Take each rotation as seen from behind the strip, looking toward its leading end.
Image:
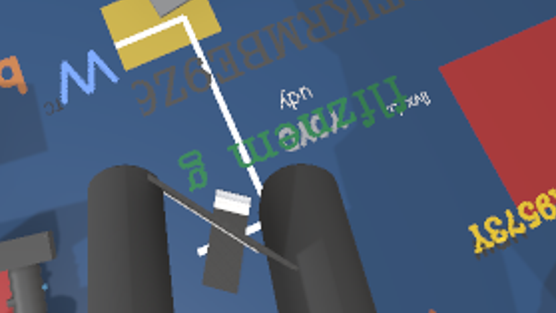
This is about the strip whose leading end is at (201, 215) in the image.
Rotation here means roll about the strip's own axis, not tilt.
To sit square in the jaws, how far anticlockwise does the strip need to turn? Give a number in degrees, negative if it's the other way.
31.1

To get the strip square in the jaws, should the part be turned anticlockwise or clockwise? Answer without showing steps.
Anticlockwise
